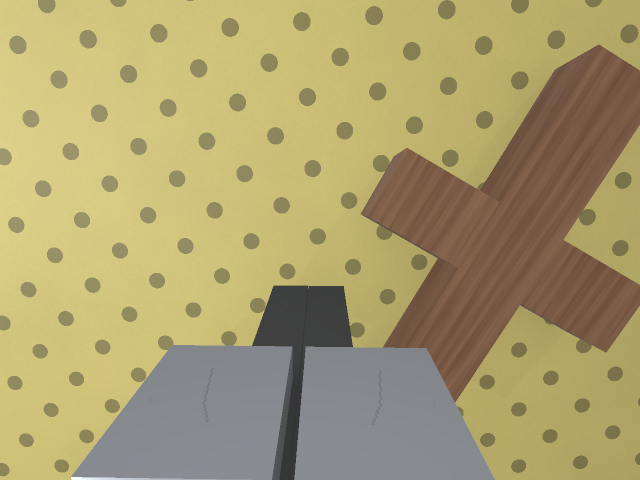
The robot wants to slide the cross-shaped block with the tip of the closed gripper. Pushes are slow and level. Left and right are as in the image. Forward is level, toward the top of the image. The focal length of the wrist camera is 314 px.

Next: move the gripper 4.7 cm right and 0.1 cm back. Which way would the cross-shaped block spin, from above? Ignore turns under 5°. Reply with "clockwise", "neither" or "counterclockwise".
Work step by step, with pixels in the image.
The push goes from [308, 322] to [470, 326].
In the image, it goes mostly right.
The center of mass is at [495, 249].
The push's line passes below the center of mass.
Pushing right, below the center of mass, turns it counterclockwise.
Answer: counterclockwise
